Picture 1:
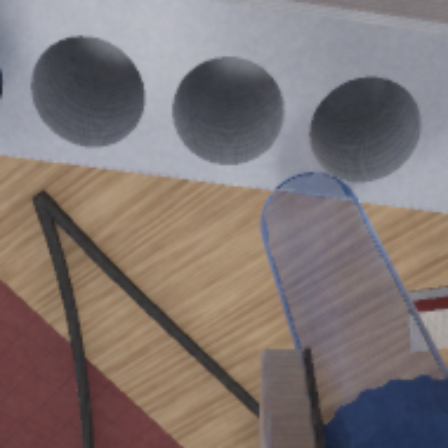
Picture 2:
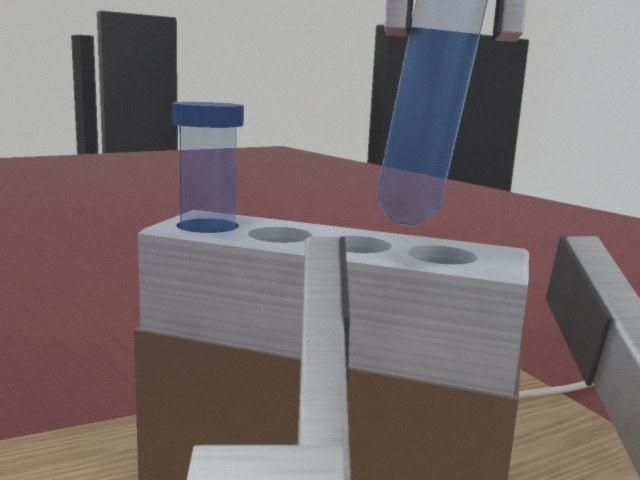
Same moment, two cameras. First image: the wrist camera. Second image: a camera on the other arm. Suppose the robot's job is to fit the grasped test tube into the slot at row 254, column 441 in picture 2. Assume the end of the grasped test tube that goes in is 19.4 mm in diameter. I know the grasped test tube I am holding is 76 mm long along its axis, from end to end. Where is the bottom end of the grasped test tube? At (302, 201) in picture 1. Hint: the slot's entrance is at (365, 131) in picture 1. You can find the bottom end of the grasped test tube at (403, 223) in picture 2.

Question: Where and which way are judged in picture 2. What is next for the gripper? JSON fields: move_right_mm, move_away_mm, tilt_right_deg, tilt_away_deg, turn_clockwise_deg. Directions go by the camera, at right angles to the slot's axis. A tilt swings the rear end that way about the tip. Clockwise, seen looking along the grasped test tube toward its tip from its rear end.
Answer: {"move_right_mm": 12.6, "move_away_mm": 9.6, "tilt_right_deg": -7, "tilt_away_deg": -1, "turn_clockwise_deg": 0}
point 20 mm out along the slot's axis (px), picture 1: (378, 177)
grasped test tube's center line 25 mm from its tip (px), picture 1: (329, 267)
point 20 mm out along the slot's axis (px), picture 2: (447, 192)
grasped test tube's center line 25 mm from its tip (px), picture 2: (420, 142)
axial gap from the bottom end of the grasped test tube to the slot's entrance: 11.2 mm
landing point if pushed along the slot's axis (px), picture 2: (400, 258)
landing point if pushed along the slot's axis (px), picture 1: (298, 175)
